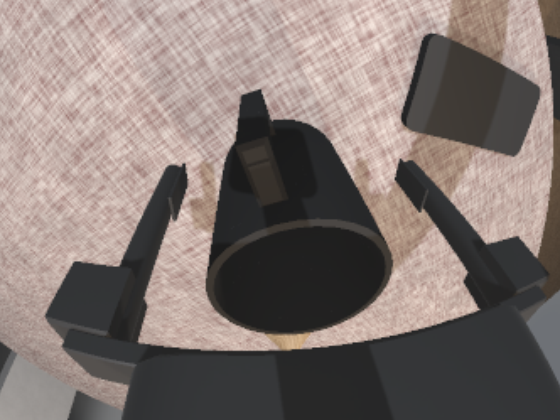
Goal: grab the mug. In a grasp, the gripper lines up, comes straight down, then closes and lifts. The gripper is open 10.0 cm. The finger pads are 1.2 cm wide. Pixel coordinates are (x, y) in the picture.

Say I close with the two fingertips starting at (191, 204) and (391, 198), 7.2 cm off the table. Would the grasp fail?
No.
